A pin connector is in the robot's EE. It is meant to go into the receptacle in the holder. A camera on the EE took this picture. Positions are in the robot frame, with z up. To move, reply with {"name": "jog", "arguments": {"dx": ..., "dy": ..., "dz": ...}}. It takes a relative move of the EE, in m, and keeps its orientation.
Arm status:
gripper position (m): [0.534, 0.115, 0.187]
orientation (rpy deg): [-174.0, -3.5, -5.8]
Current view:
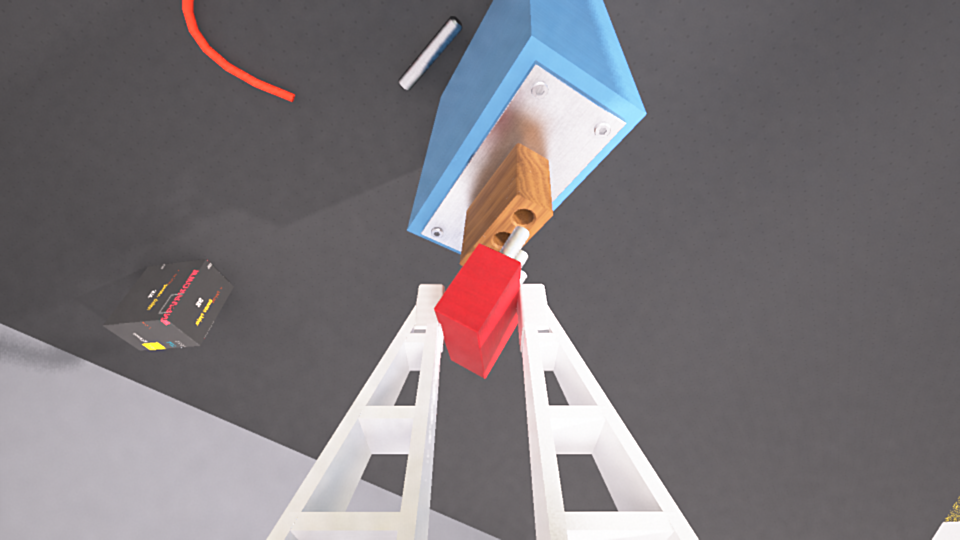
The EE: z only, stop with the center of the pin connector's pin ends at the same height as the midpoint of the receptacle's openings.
{"name": "jog", "arguments": {"dx": 0.000, "dy": 0.000, "dz": -0.010}}
